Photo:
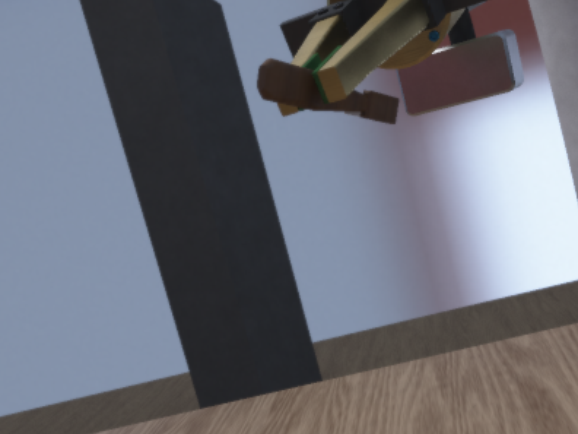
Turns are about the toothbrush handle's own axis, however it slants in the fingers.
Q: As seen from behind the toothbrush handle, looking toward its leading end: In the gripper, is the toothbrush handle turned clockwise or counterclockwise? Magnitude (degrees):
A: counterclockwise, 20 deg

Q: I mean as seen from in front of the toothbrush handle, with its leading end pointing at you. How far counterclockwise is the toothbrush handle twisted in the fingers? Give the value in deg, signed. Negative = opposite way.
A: -20

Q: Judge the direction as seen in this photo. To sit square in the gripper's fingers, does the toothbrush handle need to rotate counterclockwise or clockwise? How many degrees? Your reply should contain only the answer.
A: counterclockwise, 20 deg

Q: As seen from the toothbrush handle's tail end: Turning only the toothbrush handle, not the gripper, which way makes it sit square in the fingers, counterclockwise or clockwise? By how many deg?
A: clockwise, 20 deg
